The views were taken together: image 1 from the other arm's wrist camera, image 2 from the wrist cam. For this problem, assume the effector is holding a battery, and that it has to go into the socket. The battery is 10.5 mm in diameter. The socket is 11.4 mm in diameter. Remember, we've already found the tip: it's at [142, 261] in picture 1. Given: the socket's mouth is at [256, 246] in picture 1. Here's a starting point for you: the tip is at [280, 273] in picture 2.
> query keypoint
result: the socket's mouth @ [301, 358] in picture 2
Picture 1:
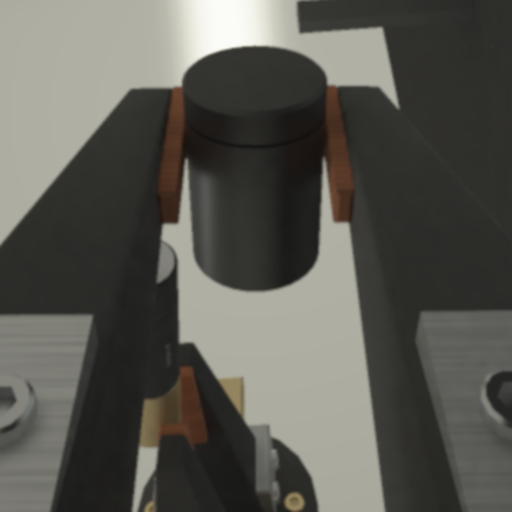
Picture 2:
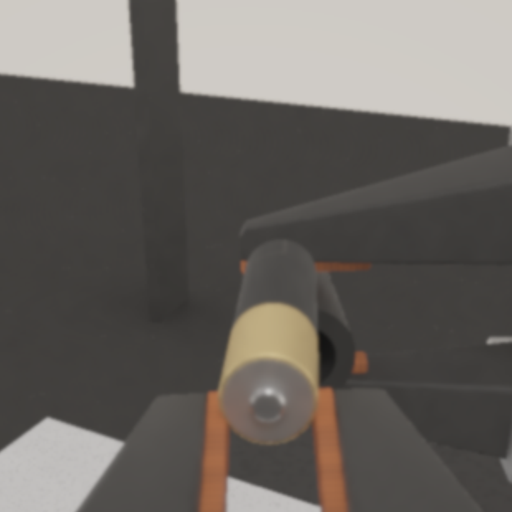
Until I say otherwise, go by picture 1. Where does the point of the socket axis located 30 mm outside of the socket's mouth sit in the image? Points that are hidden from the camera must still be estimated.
[257, 388]
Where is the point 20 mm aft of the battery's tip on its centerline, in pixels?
[147, 342]
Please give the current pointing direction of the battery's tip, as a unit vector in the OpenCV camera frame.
[0.05, -0.79, -0.61]
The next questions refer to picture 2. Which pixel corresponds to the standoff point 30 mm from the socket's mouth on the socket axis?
[324, 455]
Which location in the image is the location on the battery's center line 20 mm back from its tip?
[275, 321]
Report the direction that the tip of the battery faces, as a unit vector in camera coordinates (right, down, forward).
[0.06, -0.47, 0.88]
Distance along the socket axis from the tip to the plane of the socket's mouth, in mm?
5.9 mm
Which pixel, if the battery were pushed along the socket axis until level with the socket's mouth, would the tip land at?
[277, 260]
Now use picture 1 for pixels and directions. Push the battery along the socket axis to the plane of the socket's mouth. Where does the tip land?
[139, 230]
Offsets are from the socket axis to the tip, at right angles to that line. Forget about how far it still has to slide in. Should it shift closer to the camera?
Yes
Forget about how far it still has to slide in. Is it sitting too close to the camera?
No
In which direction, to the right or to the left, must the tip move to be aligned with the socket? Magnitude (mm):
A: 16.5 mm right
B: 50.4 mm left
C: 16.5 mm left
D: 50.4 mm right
A
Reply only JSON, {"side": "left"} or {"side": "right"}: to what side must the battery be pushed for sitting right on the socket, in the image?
{"side": "right"}
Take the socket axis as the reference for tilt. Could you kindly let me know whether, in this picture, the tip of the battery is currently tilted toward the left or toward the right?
The tip is tilted toward the right.
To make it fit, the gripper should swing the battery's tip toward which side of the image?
Left
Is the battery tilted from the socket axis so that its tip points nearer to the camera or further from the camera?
nearer
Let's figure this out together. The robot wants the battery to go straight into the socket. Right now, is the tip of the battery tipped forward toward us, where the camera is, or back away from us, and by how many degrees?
Forward toward us, 7 degrees.
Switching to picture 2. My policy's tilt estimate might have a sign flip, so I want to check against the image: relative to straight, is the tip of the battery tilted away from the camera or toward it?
The tip is tilted away from the camera.
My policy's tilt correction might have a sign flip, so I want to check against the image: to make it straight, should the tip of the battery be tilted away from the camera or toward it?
The tip should be tilted toward the camera.
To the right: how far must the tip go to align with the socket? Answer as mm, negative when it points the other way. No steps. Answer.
0.2
